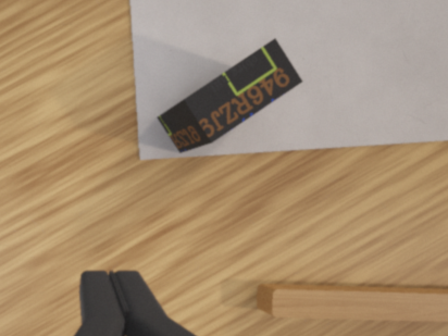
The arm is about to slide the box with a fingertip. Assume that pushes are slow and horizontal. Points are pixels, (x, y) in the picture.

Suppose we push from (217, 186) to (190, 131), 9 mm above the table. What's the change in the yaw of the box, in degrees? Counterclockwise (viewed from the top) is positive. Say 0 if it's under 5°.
-20
